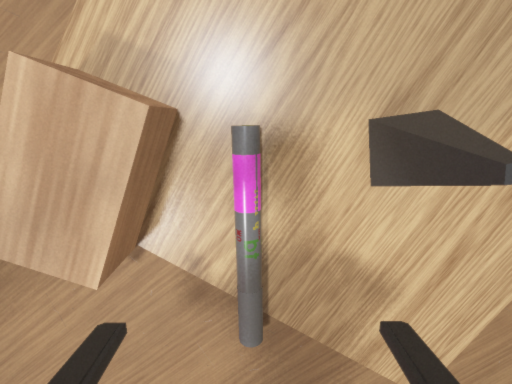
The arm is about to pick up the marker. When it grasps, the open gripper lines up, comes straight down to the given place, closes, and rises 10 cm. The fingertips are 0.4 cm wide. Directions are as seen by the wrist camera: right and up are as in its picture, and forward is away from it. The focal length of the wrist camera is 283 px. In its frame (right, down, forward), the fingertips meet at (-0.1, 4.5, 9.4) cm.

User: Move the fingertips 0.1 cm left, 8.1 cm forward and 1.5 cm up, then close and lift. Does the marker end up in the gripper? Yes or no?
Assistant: Yes

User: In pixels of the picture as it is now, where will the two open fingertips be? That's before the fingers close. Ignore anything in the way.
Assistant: (185, 240) and (321, 240)

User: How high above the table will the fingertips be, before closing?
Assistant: 0.6 cm
